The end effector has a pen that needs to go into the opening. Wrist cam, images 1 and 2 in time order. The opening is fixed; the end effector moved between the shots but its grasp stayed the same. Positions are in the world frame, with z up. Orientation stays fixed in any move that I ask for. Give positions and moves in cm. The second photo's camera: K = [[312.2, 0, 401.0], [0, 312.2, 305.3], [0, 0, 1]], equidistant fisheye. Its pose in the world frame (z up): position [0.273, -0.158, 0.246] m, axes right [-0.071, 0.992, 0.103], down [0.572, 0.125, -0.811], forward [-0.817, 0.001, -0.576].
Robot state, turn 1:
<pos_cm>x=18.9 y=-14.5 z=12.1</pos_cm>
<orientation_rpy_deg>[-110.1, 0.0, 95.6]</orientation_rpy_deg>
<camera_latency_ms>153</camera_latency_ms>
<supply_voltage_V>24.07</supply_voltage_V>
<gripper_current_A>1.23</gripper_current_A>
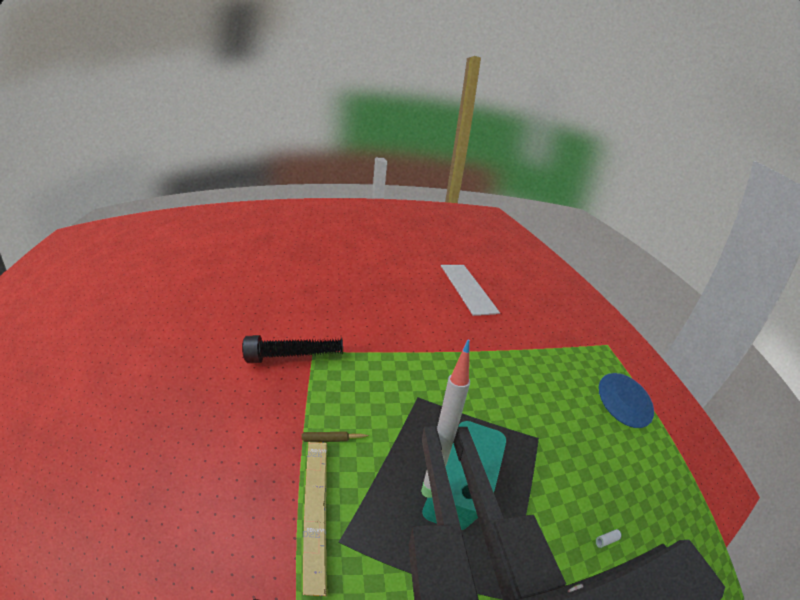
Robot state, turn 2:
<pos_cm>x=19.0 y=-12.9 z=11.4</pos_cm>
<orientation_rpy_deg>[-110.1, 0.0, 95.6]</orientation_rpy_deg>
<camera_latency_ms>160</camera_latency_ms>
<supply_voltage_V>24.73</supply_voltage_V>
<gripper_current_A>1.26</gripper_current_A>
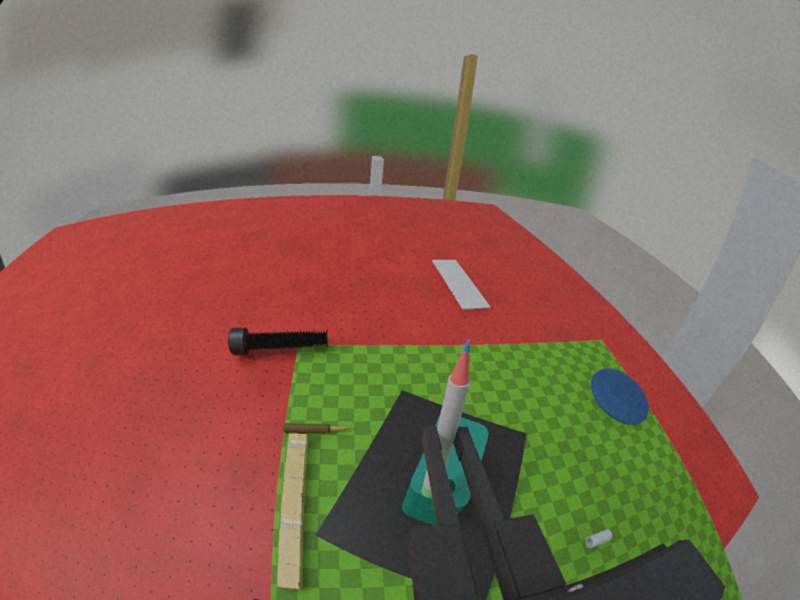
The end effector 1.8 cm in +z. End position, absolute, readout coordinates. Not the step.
x=19.0 y=-12.9 z=13.2

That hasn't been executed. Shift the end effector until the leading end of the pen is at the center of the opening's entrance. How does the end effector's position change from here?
x=-0.8 y=1.3 z=-0.7

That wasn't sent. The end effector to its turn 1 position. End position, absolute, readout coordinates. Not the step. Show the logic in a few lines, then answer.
Now at x=19.0 y=-12.9 z=11.4
Move by x=-0.1 y=-1.6 z=0.7
x: 19.0 - 0.1 = 18.9
y: -12.9 - 1.6 = -14.5
z: 11.4 + 0.7 = 12.1
=> x=18.9 y=-14.5 z=12.1
